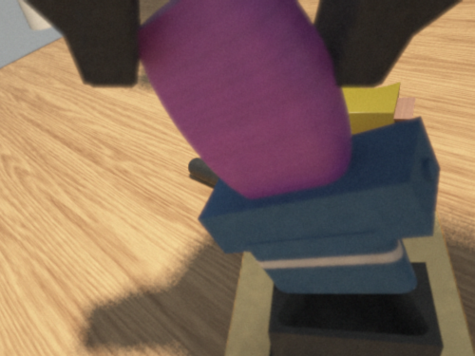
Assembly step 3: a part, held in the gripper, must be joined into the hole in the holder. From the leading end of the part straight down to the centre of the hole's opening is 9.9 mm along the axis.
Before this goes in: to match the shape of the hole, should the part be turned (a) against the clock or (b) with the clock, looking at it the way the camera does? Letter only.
a

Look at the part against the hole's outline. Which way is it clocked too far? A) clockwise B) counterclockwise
A

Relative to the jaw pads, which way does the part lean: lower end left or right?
Right

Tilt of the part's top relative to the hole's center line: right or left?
Left

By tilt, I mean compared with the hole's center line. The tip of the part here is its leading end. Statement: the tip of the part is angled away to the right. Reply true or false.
true

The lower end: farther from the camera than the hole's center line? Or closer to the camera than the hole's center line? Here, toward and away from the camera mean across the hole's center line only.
Farther

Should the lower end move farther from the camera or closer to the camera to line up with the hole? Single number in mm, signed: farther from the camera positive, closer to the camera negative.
-3.1

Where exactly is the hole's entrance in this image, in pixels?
[347, 296]

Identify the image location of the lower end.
[347, 262]

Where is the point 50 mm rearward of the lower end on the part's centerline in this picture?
[249, 101]

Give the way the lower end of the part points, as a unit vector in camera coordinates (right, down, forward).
[0.58, 0.67, 0.46]

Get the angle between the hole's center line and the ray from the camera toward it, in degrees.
36°

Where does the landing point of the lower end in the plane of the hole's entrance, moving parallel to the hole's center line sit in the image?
[347, 287]

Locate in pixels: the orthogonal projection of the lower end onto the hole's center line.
[348, 272]
